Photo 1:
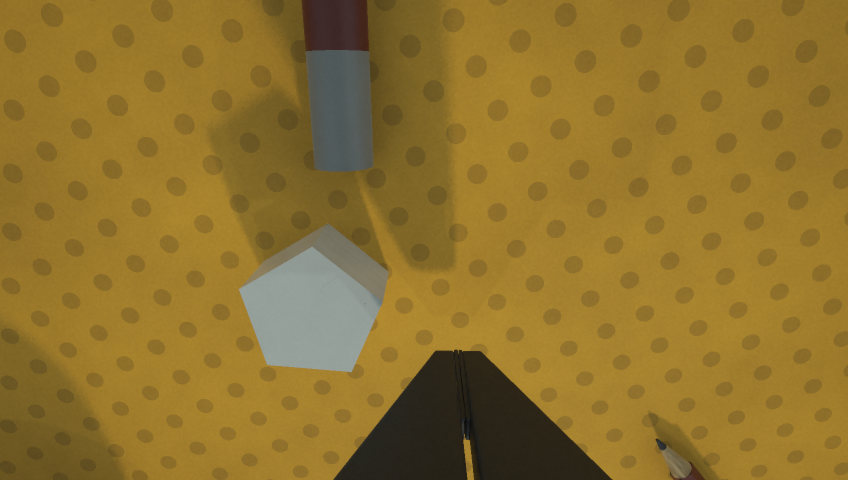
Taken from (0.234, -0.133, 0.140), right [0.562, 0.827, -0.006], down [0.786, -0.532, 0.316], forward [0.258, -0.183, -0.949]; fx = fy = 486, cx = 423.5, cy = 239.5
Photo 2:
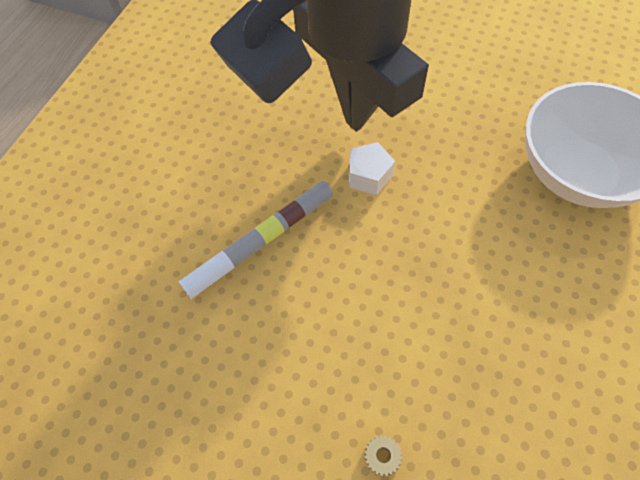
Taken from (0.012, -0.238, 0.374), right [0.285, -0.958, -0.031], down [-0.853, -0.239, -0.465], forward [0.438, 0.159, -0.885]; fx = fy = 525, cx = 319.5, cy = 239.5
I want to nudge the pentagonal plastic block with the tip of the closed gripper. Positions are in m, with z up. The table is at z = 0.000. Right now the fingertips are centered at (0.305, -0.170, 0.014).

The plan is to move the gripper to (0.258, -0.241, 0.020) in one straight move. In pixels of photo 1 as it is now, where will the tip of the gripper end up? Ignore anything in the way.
(164, 372)

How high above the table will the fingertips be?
0.020 m

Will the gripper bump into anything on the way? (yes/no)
yes

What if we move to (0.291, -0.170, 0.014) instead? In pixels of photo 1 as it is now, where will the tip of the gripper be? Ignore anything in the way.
(430, 322)

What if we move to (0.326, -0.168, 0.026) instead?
(504, 432)

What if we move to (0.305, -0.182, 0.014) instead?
(423, 378)
